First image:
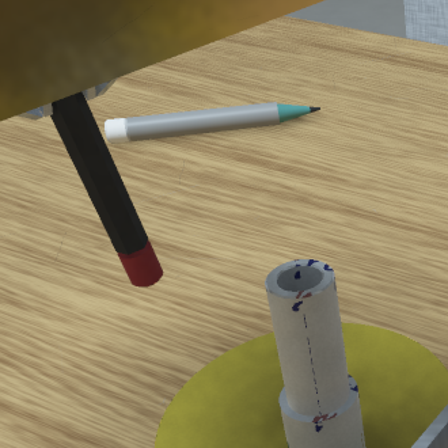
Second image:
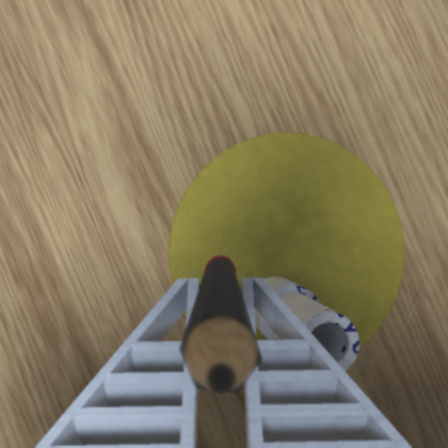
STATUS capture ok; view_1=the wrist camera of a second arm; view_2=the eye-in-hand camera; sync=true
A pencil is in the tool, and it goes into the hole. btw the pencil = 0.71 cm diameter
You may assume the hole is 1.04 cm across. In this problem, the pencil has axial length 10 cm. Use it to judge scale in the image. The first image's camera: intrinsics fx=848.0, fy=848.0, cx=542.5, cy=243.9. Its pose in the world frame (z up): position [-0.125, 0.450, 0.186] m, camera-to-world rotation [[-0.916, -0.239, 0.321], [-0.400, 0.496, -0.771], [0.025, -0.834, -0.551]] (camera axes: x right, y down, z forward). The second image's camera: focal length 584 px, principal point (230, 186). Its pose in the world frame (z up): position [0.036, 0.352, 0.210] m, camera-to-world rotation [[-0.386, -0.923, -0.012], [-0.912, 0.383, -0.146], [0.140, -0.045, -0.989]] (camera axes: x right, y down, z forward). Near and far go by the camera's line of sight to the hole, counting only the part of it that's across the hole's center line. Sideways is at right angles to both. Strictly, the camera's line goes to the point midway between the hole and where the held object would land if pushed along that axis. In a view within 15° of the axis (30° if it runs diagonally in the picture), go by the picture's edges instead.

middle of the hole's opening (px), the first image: (299, 277)
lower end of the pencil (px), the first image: (148, 280)
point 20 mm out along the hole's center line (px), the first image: (287, 203)
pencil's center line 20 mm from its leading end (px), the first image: (115, 207)
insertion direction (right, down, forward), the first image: [-0.03, 0.83, 0.55]
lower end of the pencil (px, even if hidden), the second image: (220, 269)
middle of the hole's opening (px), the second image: (328, 344)
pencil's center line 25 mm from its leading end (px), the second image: (220, 280)
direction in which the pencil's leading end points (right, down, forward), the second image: [-0.02, 0.06, 1.00]
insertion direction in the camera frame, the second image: [-0.14, 0.05, 0.99]
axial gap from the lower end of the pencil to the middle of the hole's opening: 2 mm
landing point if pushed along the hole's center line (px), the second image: (219, 269)
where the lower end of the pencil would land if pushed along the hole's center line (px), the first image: (150, 287)
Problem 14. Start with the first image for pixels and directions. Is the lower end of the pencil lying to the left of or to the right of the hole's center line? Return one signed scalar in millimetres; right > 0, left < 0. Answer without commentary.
-32
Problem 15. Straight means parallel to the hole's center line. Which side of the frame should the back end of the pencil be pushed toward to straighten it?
Right
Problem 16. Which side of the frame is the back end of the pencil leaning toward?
Left
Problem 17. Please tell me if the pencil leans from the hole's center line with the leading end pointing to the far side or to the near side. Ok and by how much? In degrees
1 deg to the far side
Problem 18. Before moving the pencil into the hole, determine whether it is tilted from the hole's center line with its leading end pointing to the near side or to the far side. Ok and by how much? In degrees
1 deg to the far side
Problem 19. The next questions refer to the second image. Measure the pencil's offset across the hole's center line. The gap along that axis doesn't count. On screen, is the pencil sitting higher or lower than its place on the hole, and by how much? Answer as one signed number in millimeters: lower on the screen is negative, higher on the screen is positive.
+19 mm
